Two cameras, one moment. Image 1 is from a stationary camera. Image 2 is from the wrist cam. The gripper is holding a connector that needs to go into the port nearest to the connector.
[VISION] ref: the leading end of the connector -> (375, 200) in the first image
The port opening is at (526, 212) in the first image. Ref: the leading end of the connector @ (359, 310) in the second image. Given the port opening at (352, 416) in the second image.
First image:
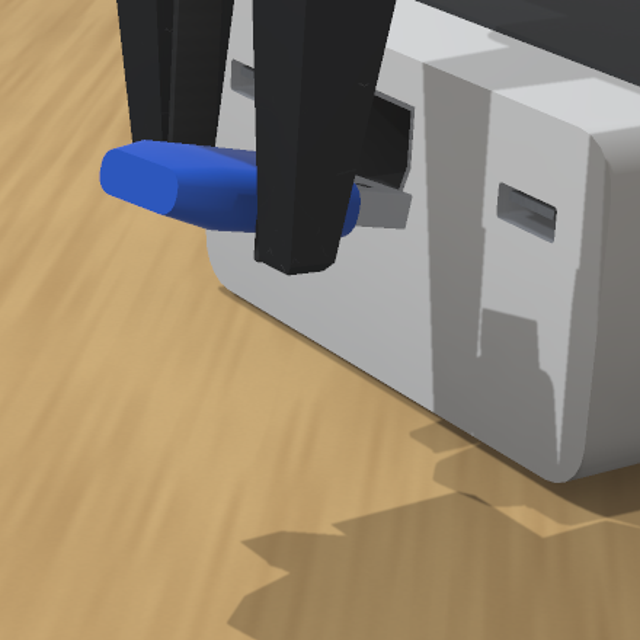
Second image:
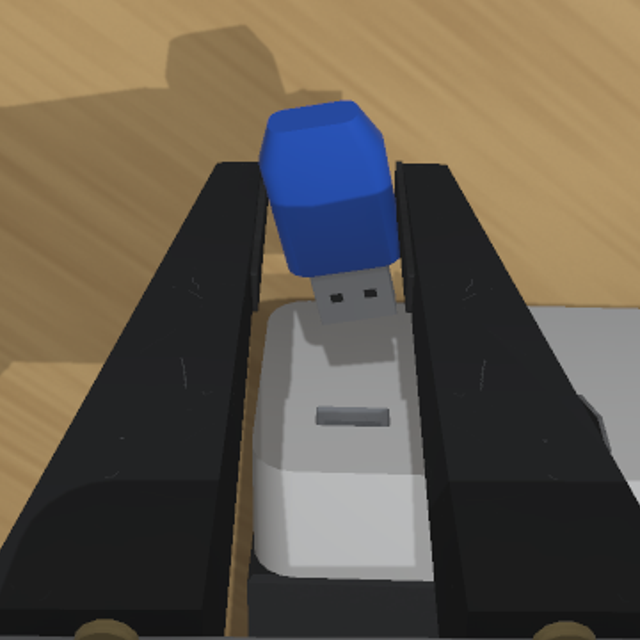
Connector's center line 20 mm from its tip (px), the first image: (262, 191)
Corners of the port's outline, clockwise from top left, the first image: (499, 181), (557, 207), (553, 244), (496, 216)
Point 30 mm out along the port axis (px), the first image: (338, 240)
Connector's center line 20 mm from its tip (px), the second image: (337, 217)
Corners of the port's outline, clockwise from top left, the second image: (316, 406), (389, 408), (390, 427), (315, 425)
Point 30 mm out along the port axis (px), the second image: (356, 265)
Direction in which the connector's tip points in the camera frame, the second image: [0.18, 0.78, 0.60]
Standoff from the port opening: 24.3 mm
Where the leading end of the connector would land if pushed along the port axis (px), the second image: (356, 433)
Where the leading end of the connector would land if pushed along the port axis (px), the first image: (526, 179)
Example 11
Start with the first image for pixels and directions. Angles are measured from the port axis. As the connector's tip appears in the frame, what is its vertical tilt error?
Tip tilted down
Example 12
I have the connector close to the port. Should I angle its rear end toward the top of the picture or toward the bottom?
Bottom
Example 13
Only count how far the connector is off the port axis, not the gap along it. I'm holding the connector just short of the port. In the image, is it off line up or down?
up
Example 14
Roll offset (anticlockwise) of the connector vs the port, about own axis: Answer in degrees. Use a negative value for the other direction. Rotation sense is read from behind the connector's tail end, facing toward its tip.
2
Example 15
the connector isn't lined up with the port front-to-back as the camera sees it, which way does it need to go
back, away from the camera
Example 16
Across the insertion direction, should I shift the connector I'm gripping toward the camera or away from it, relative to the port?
I should shift it away from the camera.
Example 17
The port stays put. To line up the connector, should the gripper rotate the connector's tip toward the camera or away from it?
Rotate the tip 15° toward the camera.
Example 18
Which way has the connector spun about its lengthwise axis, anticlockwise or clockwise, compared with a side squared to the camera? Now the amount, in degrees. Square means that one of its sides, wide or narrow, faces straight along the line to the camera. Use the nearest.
Clockwise, 11°
